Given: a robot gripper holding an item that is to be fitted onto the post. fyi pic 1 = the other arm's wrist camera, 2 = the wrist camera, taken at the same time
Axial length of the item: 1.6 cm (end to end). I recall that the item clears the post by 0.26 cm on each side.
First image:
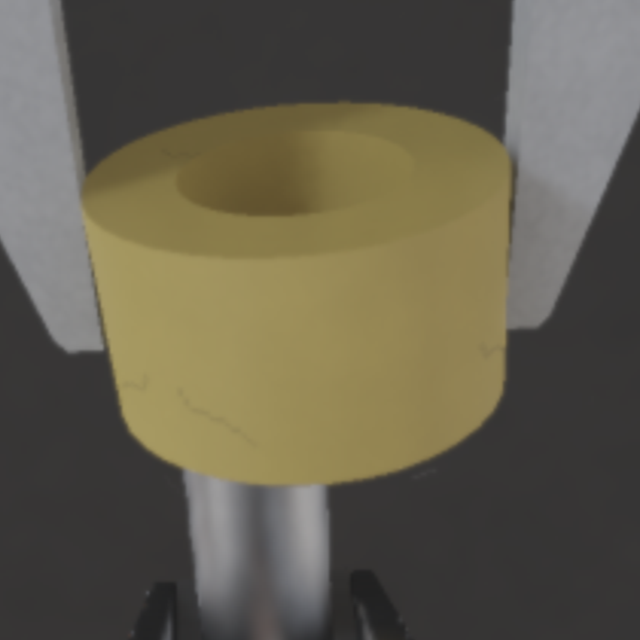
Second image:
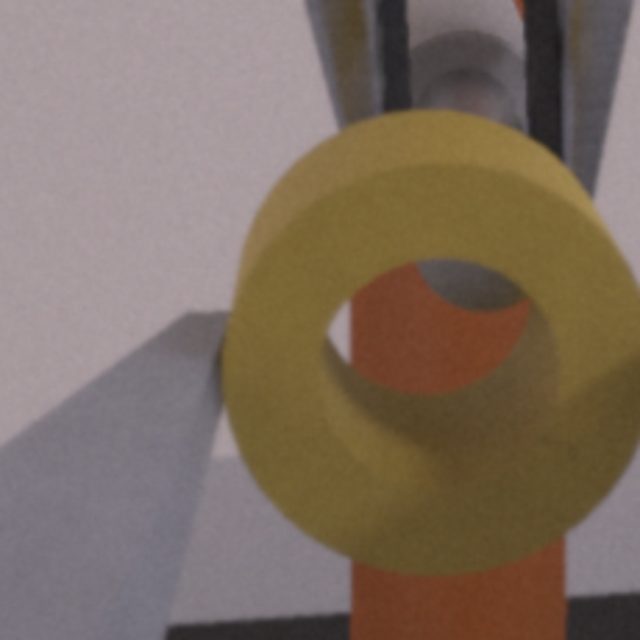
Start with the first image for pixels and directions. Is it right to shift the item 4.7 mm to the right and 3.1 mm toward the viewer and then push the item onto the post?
Not yet. That move goes the wrong way. Swing the item's tail end 2.8° to the right, pivoting on its leading end. Shift the item 4.7 mm to the left and 3.1 mm toward the viewer. Then guide it straight on.
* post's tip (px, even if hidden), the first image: (254, 440)
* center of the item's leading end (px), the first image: (312, 383)
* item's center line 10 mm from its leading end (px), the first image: (301, 259)
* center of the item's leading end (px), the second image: (426, 294)
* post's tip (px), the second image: (484, 244)
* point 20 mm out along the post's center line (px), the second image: (498, 335)
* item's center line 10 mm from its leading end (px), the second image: (434, 341)
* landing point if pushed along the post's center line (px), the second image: (425, 281)
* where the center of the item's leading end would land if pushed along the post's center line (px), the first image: (313, 417)
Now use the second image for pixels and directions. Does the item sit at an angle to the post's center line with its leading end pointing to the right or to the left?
left
